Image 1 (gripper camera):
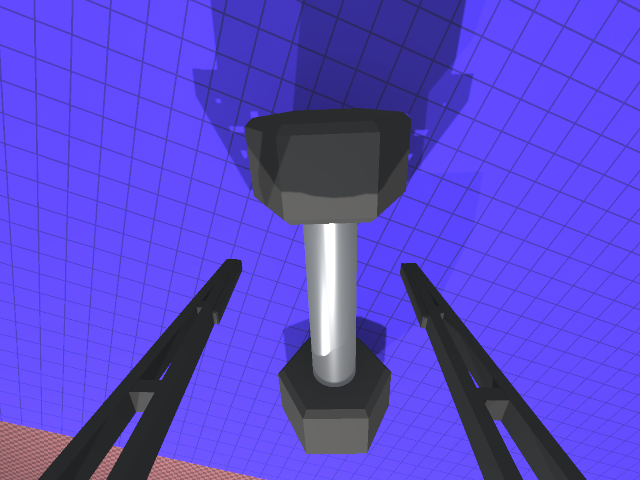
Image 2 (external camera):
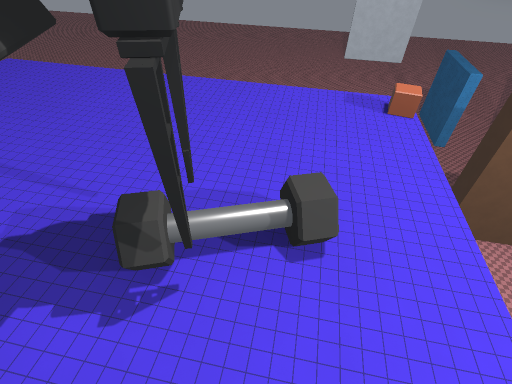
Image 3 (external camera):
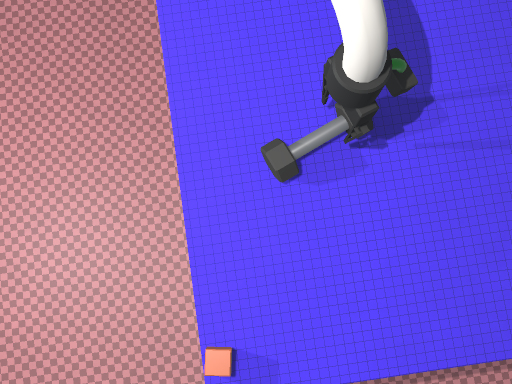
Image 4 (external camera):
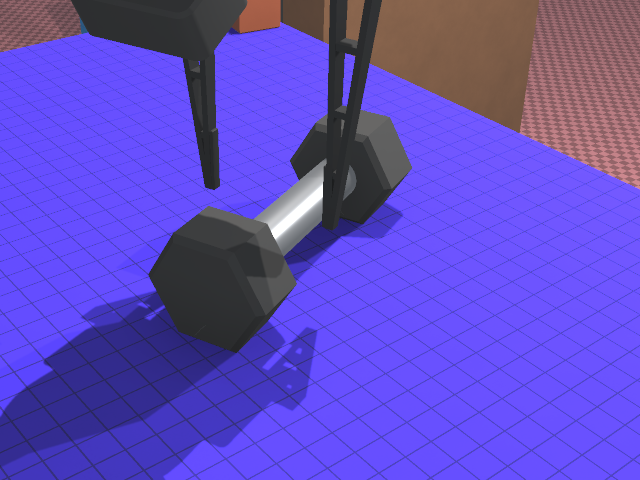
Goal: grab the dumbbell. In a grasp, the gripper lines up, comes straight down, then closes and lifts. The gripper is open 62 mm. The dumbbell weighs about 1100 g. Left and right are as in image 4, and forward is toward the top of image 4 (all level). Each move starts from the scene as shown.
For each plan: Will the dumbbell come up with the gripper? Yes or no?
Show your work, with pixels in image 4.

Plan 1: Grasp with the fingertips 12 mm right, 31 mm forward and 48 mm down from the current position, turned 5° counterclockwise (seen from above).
Open fingertips: (243, 240) and (346, 271)
Their height above the table: 2 mm
Way in: clear.
The fingers overlap it by 38 mm from their tips.
Width at the pads: 23 mm
Once gripped, the pads press on it head-on.
Weight: about 1100 g
Center of mass: (292, 216), 2 mm horizontally from the middle of where it's gripped
The pads can hold that.
Answer: Yes

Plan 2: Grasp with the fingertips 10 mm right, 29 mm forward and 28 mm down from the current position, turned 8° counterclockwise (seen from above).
Open fingertips: (238, 213) and (346, 240)
Their height above the table: 22 mm
Way in: clear.
The fingers overlap it by 18 mm from their tips.
Width at the pads: 24 mm
Once gripped, the pads press on it about 5° from head-on.
Weight: about 1100 g
Center of mass: (292, 216), 1 mm horizontally from the middle of where it's gripped
The pads can hold that.
Answer: Yes

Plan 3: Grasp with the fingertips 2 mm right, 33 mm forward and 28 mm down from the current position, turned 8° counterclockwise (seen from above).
Open fingertips: (224, 208) and (330, 234)
Their height above the table: 22 mm
Way in: clear.
The fingers overlap it by 18 mm from their tips.
Width at the pads: 24 mm
Once gripped, the pads press on it head-on.
Weight: about 1100 g
Center of mass: (292, 216), 1 mm horizontally from the middle of where it's gripped
The pads can hold that.
Answer: Yes
